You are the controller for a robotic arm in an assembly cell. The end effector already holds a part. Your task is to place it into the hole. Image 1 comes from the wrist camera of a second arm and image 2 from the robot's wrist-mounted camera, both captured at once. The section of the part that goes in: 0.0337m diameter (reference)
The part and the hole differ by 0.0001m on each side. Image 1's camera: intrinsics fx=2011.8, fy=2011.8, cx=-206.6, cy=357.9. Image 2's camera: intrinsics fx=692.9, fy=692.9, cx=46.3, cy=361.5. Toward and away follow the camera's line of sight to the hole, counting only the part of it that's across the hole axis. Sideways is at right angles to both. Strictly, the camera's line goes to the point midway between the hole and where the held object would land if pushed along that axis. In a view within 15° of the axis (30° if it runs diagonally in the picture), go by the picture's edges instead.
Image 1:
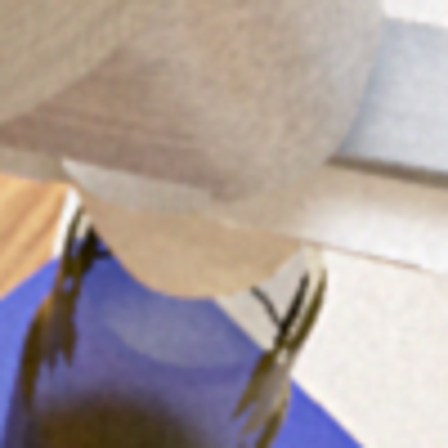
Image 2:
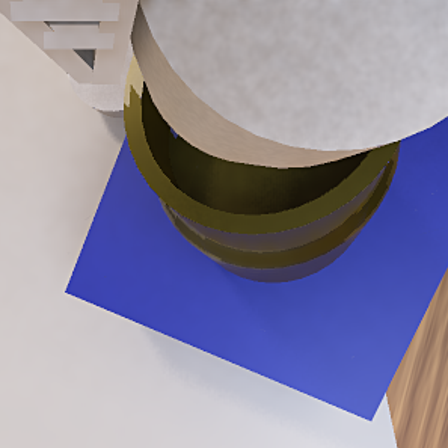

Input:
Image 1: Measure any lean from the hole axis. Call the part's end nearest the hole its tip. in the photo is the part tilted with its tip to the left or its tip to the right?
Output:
right

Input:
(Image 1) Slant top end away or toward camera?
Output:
toward

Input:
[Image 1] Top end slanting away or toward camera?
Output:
away

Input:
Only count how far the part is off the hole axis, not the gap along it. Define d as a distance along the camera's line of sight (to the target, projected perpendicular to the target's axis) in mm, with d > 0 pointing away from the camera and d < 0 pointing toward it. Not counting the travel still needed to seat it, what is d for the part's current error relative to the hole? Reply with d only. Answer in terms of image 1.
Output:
-1

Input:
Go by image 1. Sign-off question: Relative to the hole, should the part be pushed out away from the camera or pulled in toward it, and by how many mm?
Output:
Out away from the camera, 1 mm

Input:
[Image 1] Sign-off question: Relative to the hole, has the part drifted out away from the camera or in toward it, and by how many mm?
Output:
In toward the camera, 1 mm
